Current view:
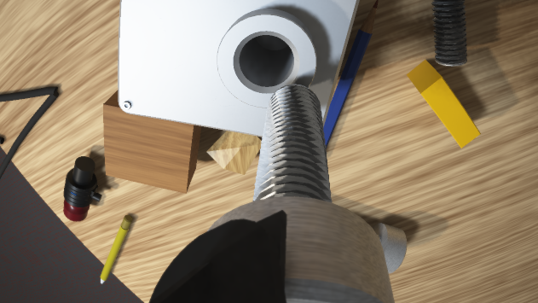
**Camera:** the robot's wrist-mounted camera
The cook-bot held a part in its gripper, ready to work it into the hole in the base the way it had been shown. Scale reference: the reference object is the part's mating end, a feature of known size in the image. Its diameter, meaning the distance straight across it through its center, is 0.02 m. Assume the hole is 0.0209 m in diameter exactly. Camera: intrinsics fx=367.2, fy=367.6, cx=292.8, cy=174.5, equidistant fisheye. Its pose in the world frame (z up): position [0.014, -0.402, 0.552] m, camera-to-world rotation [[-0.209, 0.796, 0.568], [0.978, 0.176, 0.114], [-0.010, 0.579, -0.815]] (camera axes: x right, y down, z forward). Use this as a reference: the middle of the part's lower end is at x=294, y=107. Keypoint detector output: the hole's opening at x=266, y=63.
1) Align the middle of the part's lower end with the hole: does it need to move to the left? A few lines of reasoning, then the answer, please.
Tip at x=294, y=107, hole at x=266, y=63
Gap along the axis ≈ 5.8 mm
Pushed straight in, it lands at x=294, y=101
Its miss has a component of 32.3 px to the right
Scale that way ≈ 2.64 px/mm
Offset = 32.3 / 2.64 = 12.2 mm
Final answer: yes

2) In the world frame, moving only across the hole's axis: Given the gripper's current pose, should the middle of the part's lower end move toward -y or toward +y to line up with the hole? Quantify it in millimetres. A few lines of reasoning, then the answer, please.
Move to the right ≈ -12.2 mm, along [-0.09, 1.00, 0.00]
Move away from the viewer ≈ -14.3 mm, along [1.00, 0.09, 0.00]
y: -12.2 × 1.0 + -14.3 × 0.09 = -13.5 mm
Final answer: 13.5 mm -y

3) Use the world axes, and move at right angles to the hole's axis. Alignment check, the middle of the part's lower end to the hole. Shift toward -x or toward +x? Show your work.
Move to the right ≈ -12.2 mm, along [-0.09, 1.00, 0.00]
Move away from the viewer ≈ -14.3 mm, along [1.00, 0.09, 0.00]
x: -12.2 × -0.09 + -14.3 × 1.0 = -13.2 mm
Final answer: -x

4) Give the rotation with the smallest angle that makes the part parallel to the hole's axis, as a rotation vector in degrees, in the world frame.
[0, 0, 0]

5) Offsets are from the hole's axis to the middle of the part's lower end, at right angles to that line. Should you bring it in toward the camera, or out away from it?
In toward the camera

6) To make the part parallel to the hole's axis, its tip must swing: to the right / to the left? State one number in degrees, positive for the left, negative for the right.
0
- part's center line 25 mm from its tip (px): x=293, y=140
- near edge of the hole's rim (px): x=268, y=36
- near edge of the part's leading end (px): x=297, y=85
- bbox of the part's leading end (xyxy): [270, 85, 318, 128]
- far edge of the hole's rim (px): x=263, y=88
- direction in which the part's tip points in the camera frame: [0.01, -0.58, 0.82]
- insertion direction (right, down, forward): [0.01, -0.58, 0.82]
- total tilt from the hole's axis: 0 degrees
